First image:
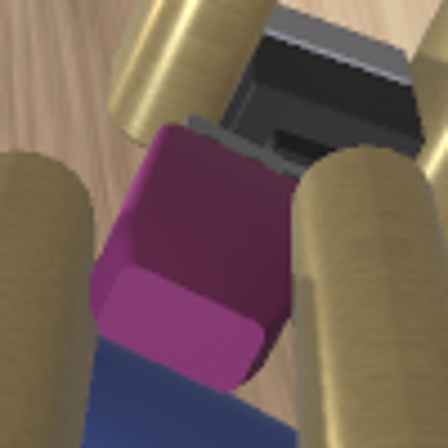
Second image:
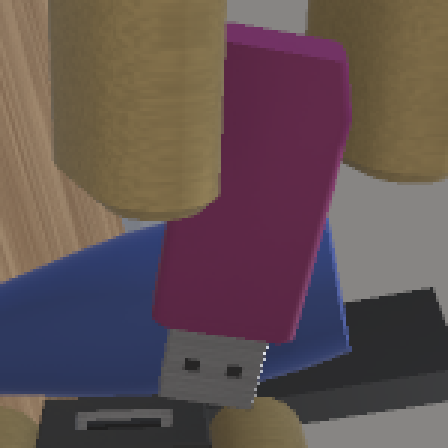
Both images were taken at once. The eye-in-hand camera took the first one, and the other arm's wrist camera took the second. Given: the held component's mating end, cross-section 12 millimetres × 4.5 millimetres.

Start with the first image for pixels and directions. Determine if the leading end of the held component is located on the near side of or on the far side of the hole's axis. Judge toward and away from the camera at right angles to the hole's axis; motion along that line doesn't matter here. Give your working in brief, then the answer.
The first image: leading end at (229, 151), hole at (315, 161)
The second image: leading end at (205, 394), hole at (123, 419)
Let g be the gap along the axis, d the offset away from the first image's camera, and s the offset to the right in the first image
s ≈ -9.9 mm
In the first image it looks -2.2 mm out along the axis: 0.55 g + 0.83 d + 0.04 s = -2.2
In the second image it looks 2.6 mm out along the axis: 0.89 g + 0.42 d - 0.19 s = 2.6
Solving: g = 2.7 mm, d = -3.9 mm
Answer: near side
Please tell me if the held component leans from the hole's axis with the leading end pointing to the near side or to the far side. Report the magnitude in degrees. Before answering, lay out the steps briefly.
Leading end at (229, 151)
30 mm back along its center line: (201, 254)
If it were straight, that would be at (232, 319)
The difference has a component of 60.9 px to the near side
At about 8.34 px/mm, that's 60.9 / 8.34 = 7.3 mm
Its rear end leans asin(7.3 / 30) = 14° that way, so its leading end points to the far side
Answer: 14 deg to the far side
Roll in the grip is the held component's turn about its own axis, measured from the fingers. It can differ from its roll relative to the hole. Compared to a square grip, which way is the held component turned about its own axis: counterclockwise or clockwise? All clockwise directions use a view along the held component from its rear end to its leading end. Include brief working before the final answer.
Across its leading end, its midline runs from (182, 128) to (276, 174)
Square in the fingers, that would run from (176, 150) to (281, 152)
So it's rolled about 27° clockwise
Answer: clockwise
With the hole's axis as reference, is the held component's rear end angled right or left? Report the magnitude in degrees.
5 deg left
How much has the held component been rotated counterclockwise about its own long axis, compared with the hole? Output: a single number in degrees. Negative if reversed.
-3
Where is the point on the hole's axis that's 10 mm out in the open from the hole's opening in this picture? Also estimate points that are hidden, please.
(321, 211)
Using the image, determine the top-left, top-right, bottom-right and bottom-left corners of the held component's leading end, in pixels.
(190, 111), (285, 157), (267, 190), (173, 145)
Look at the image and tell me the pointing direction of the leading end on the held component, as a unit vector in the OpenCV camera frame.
[0.05, -0.26, 0.96]
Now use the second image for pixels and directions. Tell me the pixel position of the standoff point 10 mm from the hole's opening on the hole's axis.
(120, 348)
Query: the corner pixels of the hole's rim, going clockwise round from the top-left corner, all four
(75, 412), (171, 408), (173, 426), (73, 430)
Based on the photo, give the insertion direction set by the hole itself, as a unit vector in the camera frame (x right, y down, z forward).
[0.02, 0.92, 0.39]
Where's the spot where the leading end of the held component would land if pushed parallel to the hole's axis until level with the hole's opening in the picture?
(205, 413)
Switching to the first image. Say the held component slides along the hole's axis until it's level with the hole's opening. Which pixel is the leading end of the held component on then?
(229, 138)
